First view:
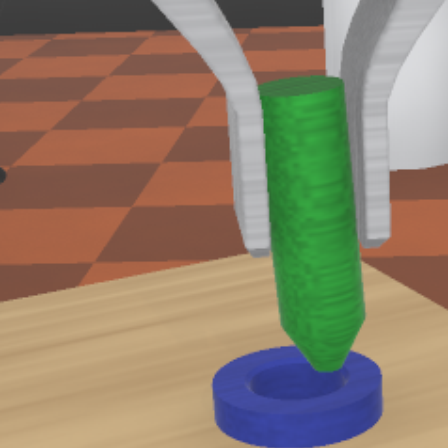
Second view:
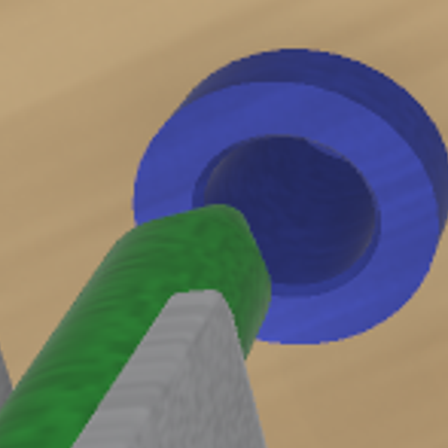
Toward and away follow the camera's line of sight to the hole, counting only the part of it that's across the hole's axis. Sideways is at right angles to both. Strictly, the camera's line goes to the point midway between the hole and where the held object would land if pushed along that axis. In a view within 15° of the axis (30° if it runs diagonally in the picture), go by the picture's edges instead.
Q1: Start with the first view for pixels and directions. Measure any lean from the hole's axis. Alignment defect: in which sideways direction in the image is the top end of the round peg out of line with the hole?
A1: Left
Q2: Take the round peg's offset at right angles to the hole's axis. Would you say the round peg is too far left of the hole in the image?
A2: No
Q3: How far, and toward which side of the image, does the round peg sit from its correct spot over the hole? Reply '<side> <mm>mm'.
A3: right 4.2mm
